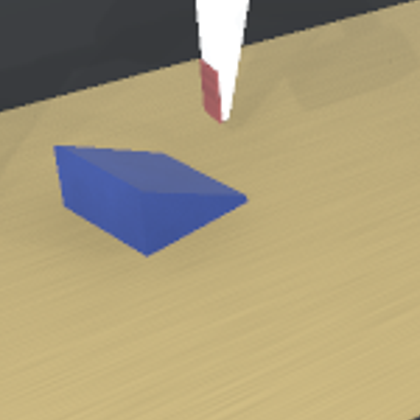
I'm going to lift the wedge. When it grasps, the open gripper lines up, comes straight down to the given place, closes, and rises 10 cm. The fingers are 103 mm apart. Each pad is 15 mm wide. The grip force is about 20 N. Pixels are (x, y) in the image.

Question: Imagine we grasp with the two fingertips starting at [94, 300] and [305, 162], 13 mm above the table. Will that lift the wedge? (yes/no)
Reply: no
